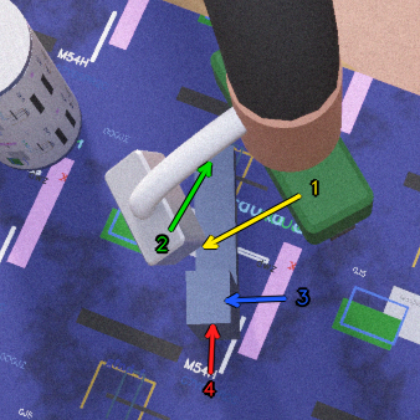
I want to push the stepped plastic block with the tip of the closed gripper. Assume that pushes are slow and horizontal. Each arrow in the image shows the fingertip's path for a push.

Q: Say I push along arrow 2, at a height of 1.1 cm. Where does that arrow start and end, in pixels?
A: From (170, 229) to (209, 164)

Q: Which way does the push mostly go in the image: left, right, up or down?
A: up

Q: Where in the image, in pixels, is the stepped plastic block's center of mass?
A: (215, 266)

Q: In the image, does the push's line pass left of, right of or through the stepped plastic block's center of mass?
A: Left of it

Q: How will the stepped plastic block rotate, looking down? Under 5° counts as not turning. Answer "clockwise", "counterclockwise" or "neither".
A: clockwise
